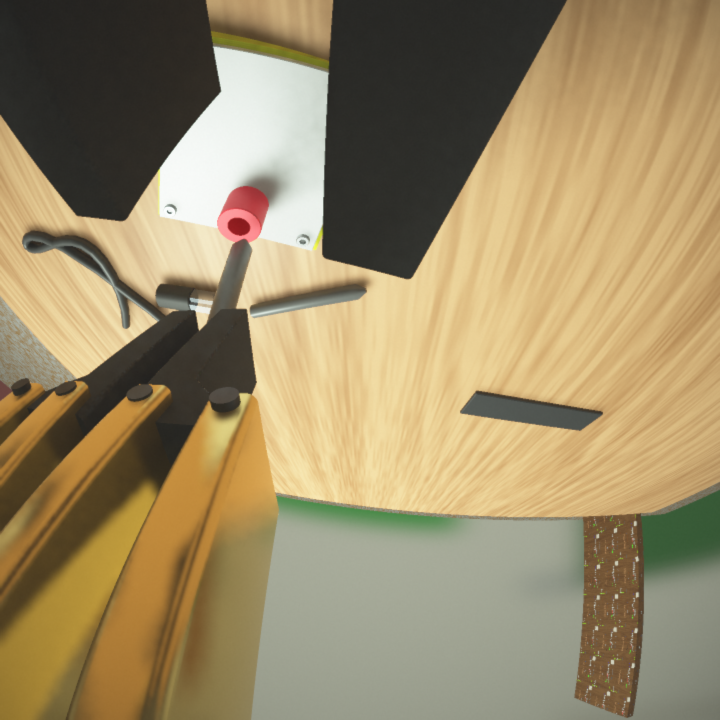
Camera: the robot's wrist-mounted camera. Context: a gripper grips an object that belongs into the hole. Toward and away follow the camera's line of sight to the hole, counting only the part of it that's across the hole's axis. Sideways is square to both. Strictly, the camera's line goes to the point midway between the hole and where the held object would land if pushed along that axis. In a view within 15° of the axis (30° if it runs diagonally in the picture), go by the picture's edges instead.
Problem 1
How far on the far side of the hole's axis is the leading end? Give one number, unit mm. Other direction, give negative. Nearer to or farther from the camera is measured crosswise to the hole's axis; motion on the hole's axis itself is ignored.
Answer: 0.1
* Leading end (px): (244, 240)
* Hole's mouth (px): (238, 226)
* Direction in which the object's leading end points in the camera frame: [0.02, -0.86, 0.51]
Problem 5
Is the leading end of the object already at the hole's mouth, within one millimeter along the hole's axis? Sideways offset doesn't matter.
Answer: No
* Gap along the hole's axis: 6.2 mm
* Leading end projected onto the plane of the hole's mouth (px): (248, 230)
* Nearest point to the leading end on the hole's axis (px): (234, 237)
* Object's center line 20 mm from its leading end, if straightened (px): (231, 280)
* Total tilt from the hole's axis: 0.0 degrees
